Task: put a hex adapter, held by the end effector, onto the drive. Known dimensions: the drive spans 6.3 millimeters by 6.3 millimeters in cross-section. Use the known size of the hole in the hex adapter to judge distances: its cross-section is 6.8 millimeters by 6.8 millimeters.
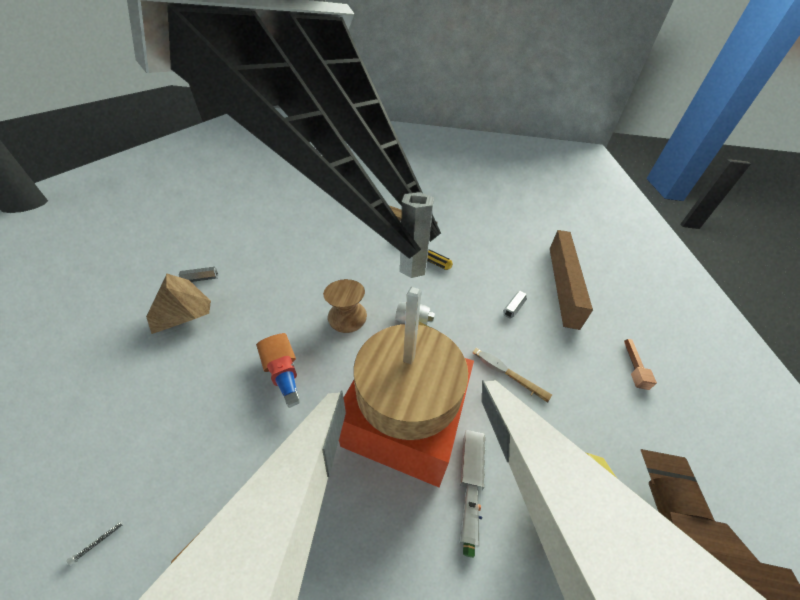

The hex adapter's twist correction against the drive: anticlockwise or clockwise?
The twist correction is clockwise.

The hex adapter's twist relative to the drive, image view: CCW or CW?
CCW

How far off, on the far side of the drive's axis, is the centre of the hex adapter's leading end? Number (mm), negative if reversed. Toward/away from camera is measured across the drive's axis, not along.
-1.0

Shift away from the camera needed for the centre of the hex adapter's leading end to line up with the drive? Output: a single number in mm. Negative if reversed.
1.0

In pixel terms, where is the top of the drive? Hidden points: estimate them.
(414, 290)

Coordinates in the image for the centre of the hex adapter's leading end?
(413, 269)

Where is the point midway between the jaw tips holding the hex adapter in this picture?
(425, 245)

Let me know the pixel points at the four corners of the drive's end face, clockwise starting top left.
(411, 286), (420, 288), (417, 295), (407, 292)

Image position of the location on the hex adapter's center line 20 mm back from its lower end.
(415, 233)

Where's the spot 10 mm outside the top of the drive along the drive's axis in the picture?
(415, 275)

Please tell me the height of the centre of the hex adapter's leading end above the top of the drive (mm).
14.3

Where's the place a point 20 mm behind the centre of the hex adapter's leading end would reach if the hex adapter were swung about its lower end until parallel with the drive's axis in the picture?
(415, 233)

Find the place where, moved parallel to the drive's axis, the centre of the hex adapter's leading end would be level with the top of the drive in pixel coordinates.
(411, 291)
